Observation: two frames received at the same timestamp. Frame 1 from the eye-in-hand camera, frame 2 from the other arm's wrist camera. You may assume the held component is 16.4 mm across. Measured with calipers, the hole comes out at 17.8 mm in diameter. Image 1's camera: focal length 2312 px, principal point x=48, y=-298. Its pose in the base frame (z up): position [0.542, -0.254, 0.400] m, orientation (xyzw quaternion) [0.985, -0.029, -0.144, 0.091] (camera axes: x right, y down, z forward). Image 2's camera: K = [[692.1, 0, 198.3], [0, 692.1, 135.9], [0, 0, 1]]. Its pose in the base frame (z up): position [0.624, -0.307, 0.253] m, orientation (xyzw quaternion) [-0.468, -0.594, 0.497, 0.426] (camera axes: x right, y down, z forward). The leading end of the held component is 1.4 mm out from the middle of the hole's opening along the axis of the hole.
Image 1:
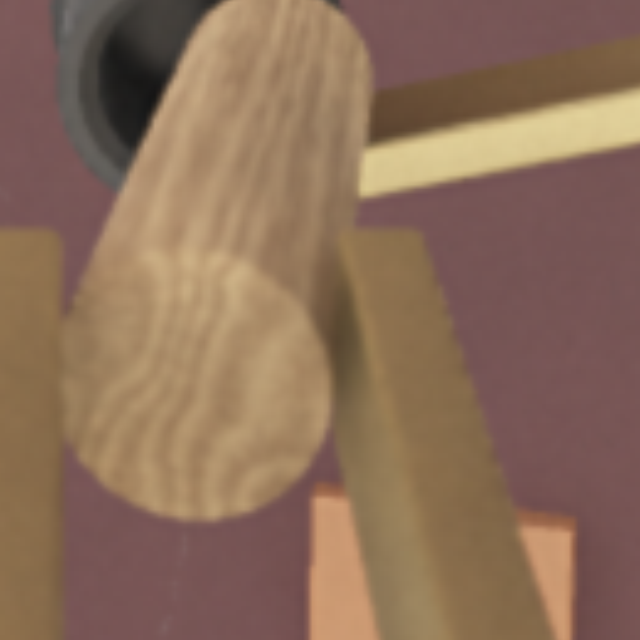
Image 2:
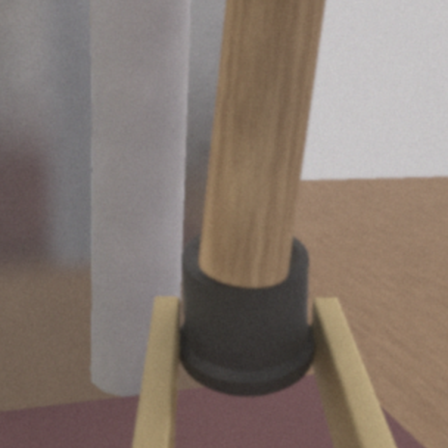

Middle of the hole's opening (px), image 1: x=197, y=87
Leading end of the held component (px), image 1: x=277, y=80
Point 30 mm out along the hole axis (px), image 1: x=202, y=234
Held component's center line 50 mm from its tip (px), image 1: x=219, y=283
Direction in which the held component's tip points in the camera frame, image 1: [0.17, -0.11, 0.98]
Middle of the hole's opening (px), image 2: x=244, y=253
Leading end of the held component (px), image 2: x=243, y=265
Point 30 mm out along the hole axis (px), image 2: x=242, y=106
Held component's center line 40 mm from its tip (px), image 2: x=269, y=50
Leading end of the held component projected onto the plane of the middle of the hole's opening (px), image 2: x=243, y=272
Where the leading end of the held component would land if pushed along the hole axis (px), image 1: x=276, y=74

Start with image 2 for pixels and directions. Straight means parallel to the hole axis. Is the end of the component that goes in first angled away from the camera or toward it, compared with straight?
toward

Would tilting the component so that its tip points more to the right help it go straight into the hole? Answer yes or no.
yes

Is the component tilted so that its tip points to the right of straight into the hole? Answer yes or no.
no

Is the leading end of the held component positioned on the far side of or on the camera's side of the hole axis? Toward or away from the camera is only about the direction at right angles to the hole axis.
Camera's side

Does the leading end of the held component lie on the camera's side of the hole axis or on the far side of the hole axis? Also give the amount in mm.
Camera's side, 7.0 mm
